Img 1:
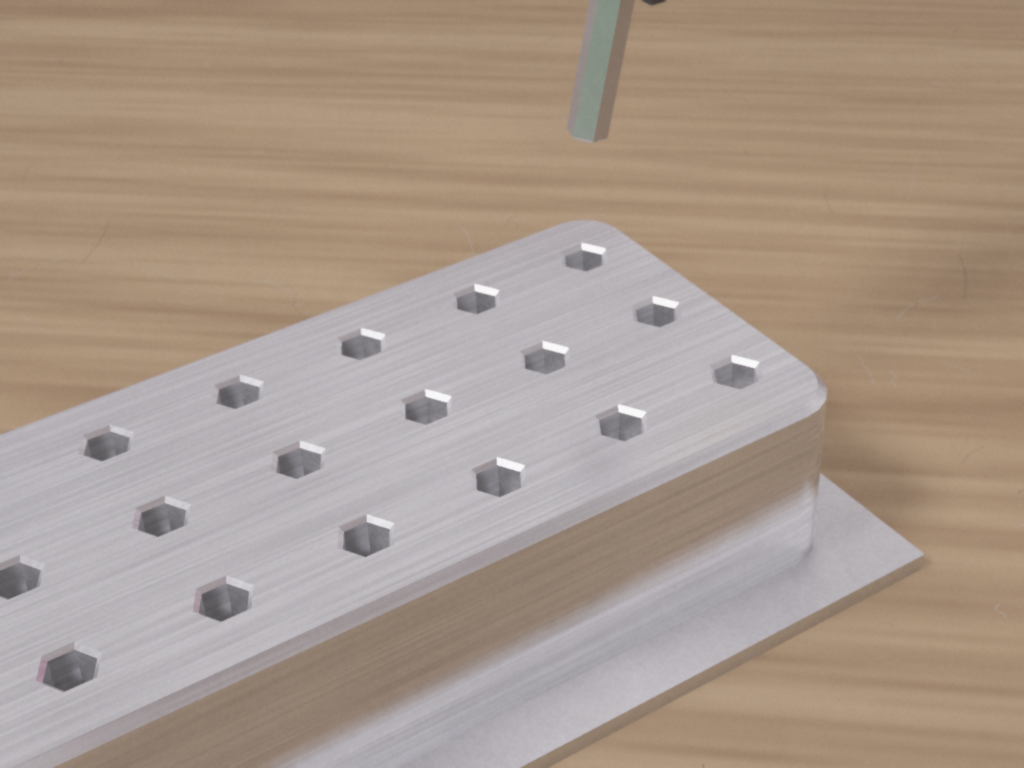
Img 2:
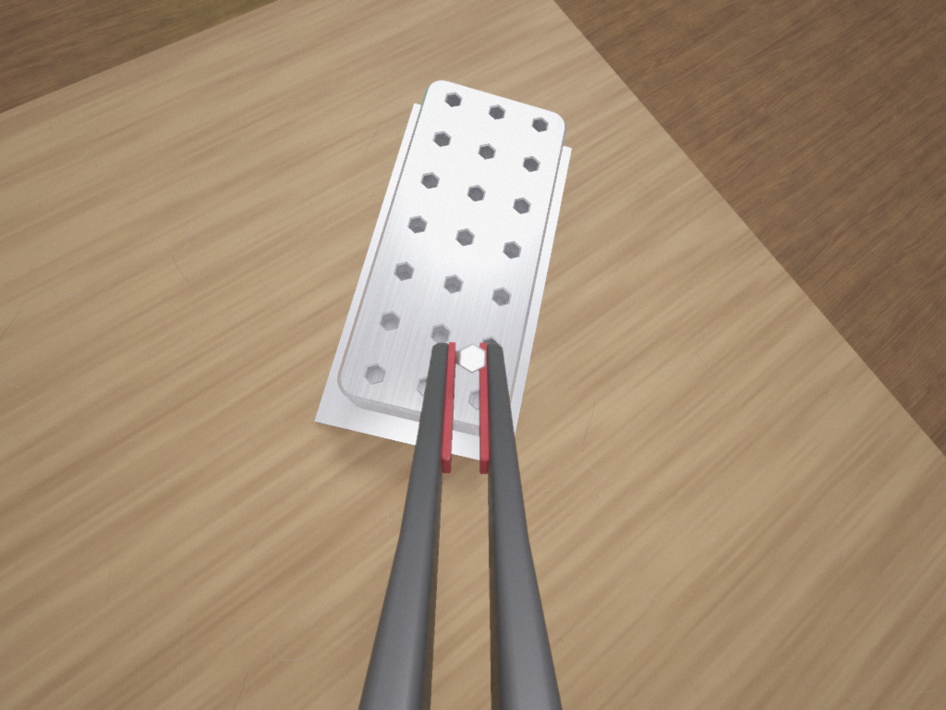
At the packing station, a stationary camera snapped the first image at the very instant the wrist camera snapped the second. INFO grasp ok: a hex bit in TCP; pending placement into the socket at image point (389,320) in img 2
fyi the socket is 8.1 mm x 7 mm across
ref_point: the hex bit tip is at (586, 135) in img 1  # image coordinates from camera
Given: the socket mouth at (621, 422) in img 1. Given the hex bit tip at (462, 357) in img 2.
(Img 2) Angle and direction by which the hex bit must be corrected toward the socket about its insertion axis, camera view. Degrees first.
12° clockwise

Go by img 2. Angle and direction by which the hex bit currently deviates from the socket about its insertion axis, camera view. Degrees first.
12° counterclockwise

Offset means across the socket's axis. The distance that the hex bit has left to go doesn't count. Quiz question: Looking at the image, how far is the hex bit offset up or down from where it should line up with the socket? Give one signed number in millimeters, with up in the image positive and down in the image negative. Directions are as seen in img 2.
-22.8 mm

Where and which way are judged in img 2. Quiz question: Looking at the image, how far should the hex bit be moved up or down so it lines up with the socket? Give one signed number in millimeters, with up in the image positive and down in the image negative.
+22.8 mm

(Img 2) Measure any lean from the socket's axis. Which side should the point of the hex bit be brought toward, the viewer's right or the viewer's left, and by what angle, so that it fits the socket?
The viewer's left, 3°

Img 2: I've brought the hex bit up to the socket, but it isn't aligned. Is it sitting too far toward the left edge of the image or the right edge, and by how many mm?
The right edge, 27.9 mm

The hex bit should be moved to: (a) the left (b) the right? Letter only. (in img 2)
a

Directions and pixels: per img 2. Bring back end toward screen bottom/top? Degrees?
Toward screen top, 13°

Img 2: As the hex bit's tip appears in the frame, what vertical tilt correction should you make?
Tip tilted down
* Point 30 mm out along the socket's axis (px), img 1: (620, 266)
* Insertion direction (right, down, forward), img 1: [0.04, 0.80, 0.59]
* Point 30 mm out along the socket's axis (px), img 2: (385, 295)
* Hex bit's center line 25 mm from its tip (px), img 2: (466, 357)
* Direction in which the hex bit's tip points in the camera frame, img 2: [-0.07, 0.00, 1.00]
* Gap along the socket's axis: 33.1 mm
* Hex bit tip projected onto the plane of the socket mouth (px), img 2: (454, 375)
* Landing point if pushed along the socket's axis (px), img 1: (589, 300)
